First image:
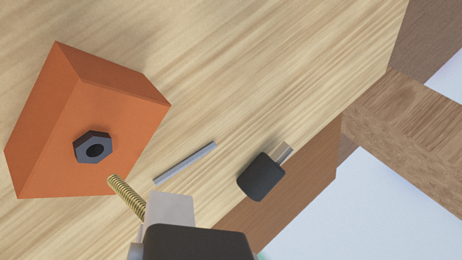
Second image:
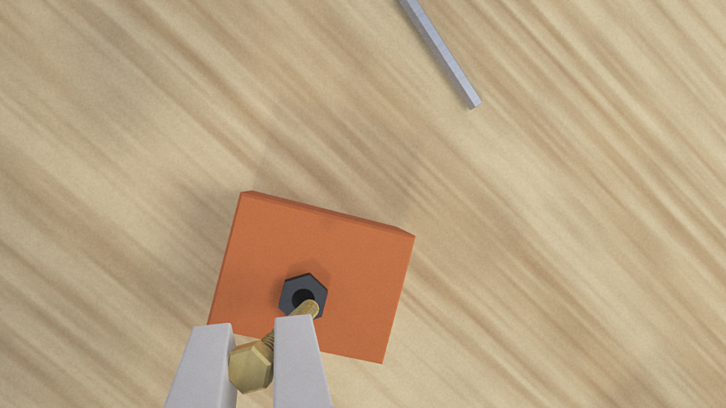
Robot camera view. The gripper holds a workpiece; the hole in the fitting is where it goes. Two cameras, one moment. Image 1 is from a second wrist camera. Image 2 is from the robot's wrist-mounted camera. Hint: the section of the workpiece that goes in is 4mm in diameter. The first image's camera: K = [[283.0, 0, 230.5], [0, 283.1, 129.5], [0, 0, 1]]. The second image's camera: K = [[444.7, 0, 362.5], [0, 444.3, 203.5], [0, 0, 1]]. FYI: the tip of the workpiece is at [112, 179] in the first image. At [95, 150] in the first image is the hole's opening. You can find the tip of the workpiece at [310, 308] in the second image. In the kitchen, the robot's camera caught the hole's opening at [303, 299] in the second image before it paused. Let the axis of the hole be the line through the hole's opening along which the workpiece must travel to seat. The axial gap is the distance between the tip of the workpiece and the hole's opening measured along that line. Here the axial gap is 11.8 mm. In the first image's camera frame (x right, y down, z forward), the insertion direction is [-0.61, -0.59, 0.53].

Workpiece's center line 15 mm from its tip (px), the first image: [137, 204]
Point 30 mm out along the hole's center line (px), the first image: [136, 223]
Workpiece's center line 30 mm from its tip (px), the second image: [254, 363]
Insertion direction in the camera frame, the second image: [-0.13, -0.05, 0.99]
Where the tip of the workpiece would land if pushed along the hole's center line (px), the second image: [309, 294]
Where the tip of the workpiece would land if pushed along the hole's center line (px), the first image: [98, 153]
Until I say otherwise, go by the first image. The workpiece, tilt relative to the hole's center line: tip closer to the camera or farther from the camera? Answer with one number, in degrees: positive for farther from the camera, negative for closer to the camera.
+13
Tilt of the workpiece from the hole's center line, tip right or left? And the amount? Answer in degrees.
Left, 9°
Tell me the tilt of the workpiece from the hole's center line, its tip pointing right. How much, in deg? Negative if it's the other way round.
-9
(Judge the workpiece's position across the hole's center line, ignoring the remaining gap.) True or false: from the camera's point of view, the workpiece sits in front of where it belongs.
False
